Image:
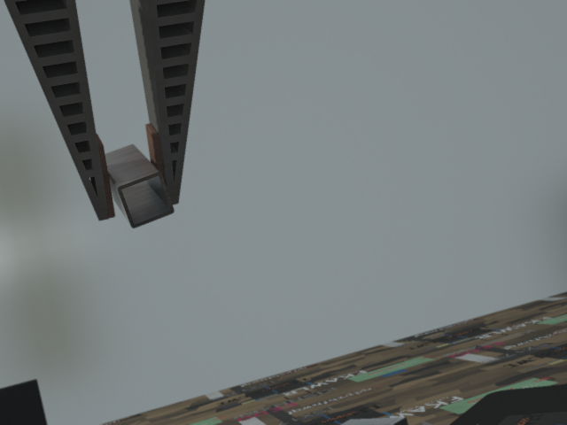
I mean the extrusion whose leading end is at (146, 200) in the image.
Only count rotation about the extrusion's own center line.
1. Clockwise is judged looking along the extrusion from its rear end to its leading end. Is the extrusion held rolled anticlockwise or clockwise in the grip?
clockwise
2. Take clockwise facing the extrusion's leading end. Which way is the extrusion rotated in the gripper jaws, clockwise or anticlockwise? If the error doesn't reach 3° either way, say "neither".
anticlockwise
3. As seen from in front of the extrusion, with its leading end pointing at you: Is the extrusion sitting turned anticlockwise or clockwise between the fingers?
anticlockwise
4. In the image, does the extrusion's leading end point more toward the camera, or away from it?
toward
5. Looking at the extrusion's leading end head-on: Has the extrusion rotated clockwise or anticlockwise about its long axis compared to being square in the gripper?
anticlockwise
